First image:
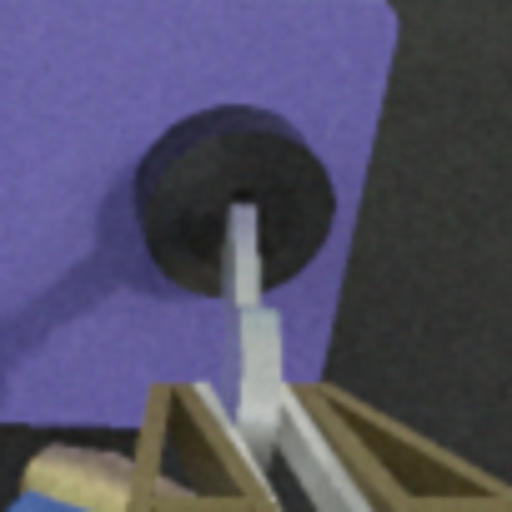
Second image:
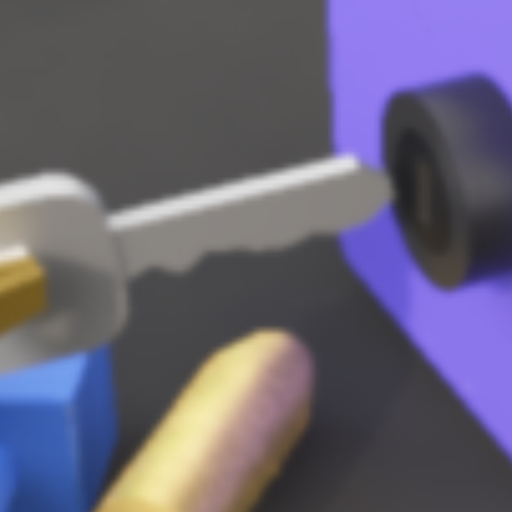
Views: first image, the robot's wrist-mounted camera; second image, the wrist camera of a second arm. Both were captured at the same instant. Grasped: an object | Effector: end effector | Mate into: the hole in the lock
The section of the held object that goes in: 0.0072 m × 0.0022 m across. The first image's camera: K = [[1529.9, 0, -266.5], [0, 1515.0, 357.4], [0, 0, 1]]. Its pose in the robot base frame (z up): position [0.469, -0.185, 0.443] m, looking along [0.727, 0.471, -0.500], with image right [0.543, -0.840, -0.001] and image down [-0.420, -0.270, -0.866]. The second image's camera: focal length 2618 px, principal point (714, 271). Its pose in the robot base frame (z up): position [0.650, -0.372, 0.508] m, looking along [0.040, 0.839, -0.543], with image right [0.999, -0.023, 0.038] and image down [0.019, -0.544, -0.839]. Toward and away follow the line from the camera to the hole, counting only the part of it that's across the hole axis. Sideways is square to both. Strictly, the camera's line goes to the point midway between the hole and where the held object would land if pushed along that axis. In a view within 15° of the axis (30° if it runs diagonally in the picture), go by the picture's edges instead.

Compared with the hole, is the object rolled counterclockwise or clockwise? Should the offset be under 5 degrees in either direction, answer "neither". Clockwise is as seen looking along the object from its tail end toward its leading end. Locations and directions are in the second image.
neither
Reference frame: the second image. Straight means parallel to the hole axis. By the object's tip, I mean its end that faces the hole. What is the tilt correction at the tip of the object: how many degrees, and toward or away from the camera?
13° away from the camera
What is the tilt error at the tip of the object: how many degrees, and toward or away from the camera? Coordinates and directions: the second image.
13° toward the camera
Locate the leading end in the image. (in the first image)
(238, 219)
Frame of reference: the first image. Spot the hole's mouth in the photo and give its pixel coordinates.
(239, 217)
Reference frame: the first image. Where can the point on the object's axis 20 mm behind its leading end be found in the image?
(240, 321)
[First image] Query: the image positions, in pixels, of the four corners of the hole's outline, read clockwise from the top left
(233, 187), (255, 188), (244, 247), (223, 247)
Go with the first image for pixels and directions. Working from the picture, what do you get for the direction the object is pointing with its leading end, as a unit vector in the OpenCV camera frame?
[0.25, -0.58, 0.77]
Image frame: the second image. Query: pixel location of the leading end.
(389, 184)
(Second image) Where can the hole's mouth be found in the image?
(423, 191)
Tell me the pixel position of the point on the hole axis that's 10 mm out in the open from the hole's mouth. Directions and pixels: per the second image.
(331, 216)
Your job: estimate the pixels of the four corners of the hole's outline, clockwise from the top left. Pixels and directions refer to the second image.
(417, 154), (427, 165), (429, 229), (419, 217)
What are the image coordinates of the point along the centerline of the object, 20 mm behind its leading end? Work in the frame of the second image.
(191, 234)
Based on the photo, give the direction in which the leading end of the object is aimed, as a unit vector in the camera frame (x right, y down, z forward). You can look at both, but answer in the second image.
[0.94, -0.25, 0.24]
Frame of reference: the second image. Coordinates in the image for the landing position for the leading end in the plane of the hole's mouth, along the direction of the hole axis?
(418, 176)
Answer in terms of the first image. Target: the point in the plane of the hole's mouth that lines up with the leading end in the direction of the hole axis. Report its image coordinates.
(232, 207)
